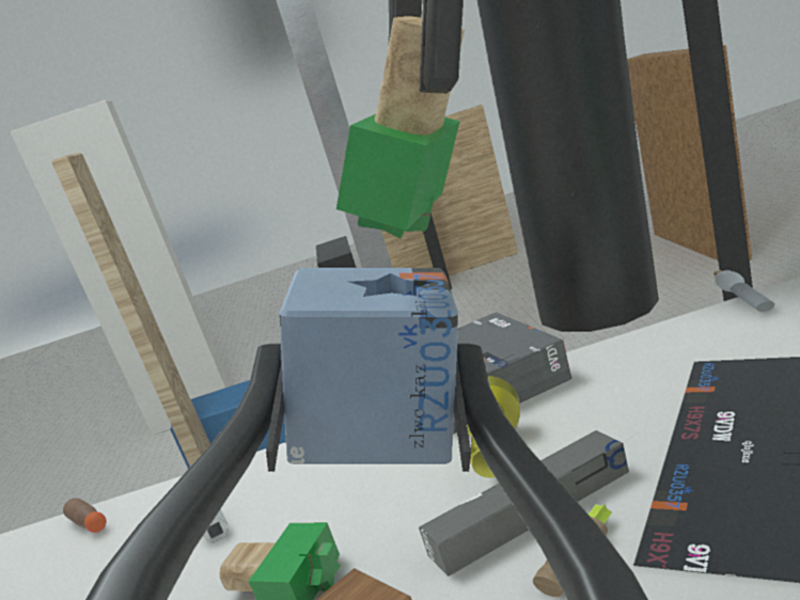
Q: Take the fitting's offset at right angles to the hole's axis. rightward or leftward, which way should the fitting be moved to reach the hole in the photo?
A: rightward
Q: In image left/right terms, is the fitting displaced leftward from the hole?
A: Yes
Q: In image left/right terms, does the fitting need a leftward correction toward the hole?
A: No
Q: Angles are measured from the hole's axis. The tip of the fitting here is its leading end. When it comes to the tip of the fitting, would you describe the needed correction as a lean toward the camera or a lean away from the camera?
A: Toward
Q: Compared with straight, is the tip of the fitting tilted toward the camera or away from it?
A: The tip is tilted 8° away from the camera.
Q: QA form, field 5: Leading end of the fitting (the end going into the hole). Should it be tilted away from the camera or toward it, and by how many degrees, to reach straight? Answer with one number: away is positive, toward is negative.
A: -8°
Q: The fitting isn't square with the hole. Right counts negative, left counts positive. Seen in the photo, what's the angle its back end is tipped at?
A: -11°
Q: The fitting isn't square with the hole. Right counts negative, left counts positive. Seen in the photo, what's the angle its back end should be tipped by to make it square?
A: 11°
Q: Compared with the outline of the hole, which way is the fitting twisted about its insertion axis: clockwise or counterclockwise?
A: It's twisted clockwise.
